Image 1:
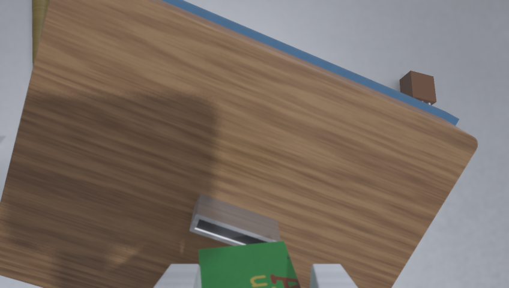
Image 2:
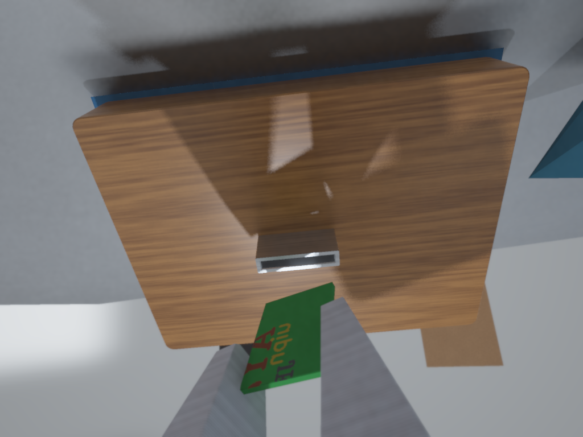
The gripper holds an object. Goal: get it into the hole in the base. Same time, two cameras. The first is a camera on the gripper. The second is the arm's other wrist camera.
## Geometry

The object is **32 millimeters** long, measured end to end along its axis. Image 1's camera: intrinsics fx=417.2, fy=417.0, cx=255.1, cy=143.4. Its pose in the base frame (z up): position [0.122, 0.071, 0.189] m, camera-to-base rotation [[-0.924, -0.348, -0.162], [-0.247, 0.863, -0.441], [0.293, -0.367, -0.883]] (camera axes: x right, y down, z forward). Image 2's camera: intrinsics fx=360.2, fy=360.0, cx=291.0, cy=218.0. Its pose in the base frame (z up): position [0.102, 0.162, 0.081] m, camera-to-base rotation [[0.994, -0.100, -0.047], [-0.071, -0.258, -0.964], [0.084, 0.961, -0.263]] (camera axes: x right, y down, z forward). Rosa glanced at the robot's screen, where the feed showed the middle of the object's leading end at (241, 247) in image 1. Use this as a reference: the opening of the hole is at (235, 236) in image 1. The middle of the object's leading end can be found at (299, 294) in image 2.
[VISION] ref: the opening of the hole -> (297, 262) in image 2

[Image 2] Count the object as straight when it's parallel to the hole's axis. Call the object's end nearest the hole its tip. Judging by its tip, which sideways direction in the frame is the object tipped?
Right

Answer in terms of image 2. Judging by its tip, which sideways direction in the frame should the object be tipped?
Left

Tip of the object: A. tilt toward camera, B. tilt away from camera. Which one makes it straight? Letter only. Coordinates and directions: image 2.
A

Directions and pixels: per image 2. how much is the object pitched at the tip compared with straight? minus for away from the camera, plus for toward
-2°

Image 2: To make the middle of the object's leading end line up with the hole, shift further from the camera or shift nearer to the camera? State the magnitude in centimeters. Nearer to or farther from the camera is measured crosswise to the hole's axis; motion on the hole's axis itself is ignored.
0.4 cm nearer

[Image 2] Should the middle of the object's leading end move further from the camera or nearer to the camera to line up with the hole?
Nearer

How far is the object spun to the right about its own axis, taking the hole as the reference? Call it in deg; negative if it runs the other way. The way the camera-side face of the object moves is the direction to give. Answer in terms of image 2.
-23

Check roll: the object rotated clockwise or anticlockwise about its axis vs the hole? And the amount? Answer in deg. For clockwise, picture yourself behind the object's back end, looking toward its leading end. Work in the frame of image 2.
23 degrees anticlockwise

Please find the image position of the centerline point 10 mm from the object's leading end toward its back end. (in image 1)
(247, 272)

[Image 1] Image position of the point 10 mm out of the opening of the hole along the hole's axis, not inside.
(235, 255)

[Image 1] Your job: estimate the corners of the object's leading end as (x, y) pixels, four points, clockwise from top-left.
(198, 248), (283, 240), (283, 246), (198, 254)

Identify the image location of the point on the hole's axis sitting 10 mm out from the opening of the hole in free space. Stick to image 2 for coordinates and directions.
(298, 281)

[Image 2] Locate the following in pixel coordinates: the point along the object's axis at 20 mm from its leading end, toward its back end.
(289, 344)

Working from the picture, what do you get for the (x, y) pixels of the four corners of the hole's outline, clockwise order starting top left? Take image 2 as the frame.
(260, 261), (334, 254), (334, 262), (261, 269)

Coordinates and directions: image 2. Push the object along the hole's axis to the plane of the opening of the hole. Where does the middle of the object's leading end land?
(298, 271)

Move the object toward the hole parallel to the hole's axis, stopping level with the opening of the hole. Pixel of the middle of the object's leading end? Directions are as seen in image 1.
(241, 226)

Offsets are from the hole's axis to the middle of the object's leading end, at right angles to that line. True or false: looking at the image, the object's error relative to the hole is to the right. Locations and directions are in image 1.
True

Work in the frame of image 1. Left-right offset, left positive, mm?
-2 mm
